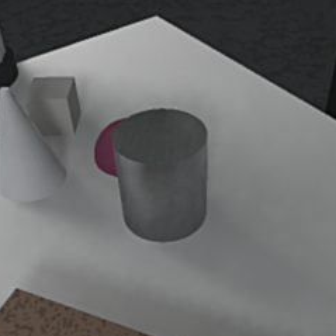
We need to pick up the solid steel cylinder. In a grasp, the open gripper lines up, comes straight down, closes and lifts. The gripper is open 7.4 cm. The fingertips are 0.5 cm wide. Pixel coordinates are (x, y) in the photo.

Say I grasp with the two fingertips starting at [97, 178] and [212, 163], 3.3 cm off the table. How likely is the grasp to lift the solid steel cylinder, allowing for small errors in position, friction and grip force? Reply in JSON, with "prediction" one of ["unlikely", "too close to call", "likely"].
{"prediction": "likely"}
